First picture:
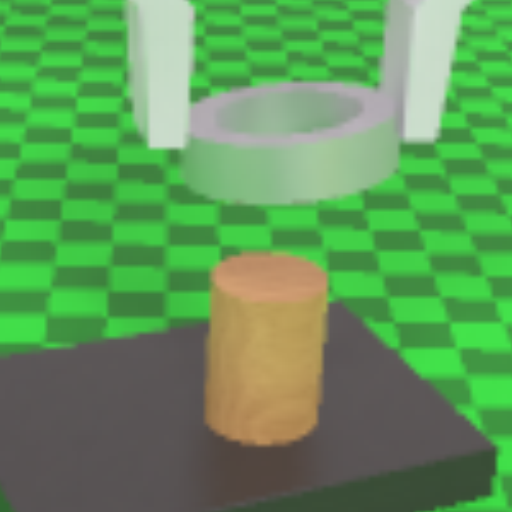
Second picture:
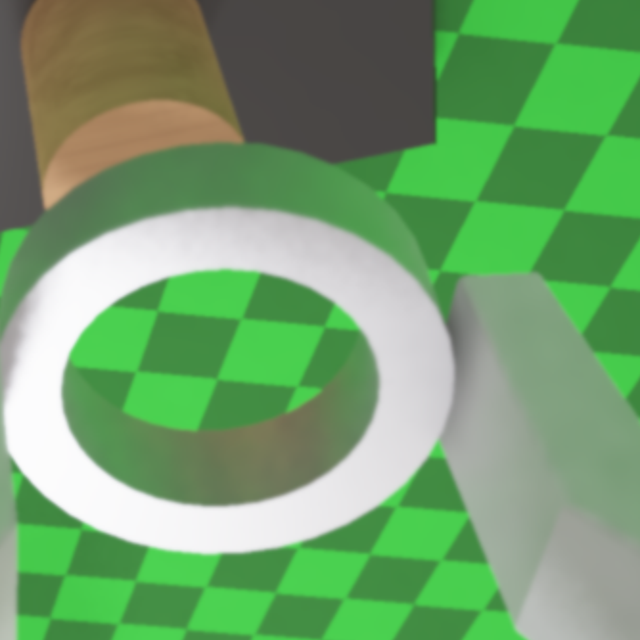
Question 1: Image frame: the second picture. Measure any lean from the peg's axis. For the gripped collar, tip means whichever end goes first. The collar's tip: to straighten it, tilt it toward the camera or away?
Toward, by 7°.
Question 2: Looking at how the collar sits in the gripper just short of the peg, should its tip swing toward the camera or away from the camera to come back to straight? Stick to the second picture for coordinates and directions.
Its tip should swing 7° toward the camera.
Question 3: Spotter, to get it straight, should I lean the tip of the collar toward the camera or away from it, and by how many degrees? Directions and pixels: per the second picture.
Toward the camera, 7°
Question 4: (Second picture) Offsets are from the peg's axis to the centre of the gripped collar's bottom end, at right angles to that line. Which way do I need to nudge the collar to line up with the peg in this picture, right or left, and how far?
Left, 2.2 mm
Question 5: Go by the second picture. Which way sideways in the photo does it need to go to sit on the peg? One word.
left
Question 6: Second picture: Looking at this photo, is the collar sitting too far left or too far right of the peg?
It's sitting too far right.
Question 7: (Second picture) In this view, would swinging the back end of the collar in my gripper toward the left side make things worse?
Yes
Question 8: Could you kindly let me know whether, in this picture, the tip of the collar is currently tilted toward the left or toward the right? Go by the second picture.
The tip is tilted toward the right.
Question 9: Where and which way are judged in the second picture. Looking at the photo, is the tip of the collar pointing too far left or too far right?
It's pointing too far right.
